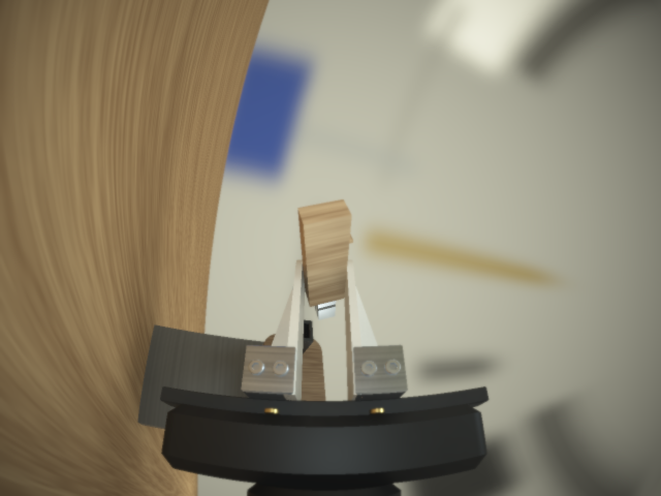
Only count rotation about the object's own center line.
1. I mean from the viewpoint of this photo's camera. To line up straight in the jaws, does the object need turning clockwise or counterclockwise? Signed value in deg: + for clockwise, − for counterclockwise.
16
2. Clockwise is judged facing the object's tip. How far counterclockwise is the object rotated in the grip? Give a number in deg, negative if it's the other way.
-16
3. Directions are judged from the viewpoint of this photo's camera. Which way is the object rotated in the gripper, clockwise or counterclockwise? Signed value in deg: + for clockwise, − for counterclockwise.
-16
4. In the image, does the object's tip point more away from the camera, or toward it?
Away
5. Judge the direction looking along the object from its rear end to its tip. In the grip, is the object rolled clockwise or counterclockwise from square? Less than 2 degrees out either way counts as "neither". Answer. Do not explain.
Counterclockwise
